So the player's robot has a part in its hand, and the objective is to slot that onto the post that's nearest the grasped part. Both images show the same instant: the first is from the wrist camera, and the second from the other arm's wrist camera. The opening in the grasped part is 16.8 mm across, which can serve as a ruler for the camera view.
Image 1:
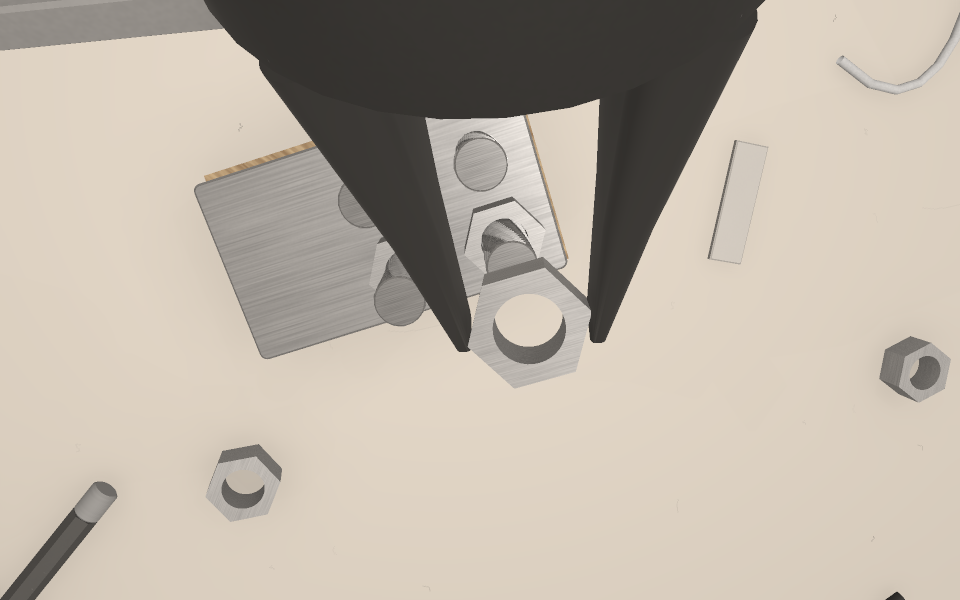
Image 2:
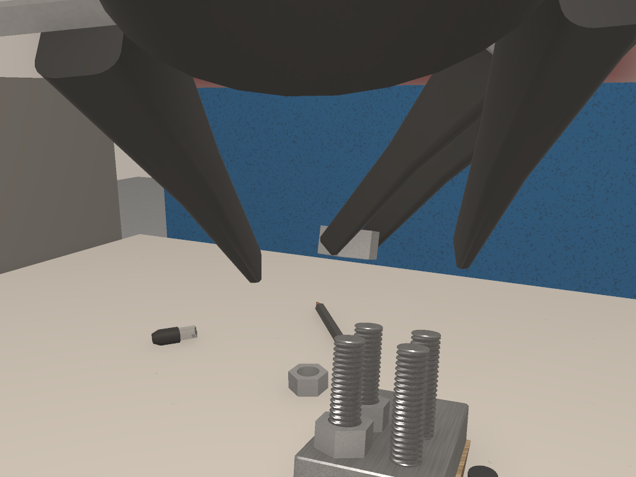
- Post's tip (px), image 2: (349, 338)
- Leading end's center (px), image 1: (528, 314)
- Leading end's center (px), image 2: (347, 256)
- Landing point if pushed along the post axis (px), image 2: (342, 337)
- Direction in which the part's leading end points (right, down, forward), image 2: [-0.11, 0.99, 0.01]
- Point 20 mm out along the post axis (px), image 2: (352, 297)
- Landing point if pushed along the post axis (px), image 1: (517, 278)
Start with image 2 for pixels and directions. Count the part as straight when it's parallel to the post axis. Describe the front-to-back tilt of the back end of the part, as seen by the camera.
Leaning away from the camera
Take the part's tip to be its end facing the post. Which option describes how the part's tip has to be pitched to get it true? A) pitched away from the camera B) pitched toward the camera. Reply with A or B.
A
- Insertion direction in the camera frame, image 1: [-0.02, -0.25, 0.97]
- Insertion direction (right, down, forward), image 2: [-0.06, 1.00, 0.07]
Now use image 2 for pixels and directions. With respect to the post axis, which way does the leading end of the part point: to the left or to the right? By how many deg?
3° left
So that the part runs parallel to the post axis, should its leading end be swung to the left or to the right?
Right
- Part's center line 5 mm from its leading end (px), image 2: (348, 246)
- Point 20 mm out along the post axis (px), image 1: (517, 282)
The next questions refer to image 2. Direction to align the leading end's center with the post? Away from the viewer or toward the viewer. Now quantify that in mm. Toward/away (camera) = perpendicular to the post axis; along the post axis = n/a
0.8 mm toward
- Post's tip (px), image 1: (512, 266)
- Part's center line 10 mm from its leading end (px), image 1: (529, 325)
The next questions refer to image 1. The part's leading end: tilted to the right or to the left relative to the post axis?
Right
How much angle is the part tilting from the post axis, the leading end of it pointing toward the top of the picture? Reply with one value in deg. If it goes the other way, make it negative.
-1
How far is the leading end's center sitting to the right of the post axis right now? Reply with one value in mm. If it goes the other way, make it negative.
1.4
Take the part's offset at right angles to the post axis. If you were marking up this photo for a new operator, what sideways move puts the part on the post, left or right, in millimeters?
Left, 1.4 mm
